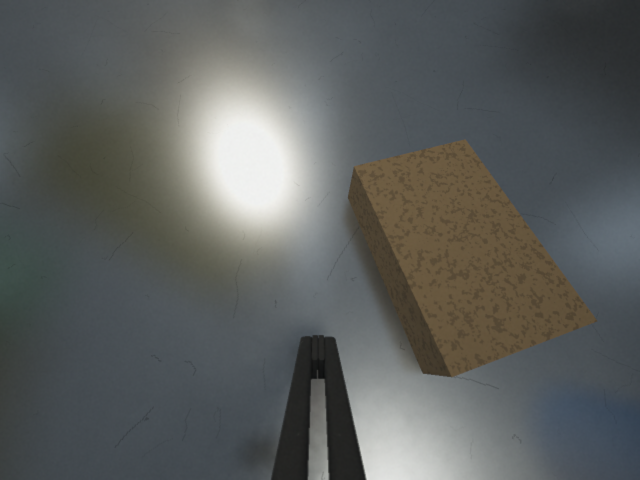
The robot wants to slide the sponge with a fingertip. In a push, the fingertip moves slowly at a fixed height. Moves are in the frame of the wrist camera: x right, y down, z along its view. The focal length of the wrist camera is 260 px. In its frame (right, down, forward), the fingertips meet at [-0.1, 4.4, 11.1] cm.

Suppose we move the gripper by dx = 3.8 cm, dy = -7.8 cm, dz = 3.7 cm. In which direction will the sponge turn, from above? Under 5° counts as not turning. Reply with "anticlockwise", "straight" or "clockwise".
clockwise
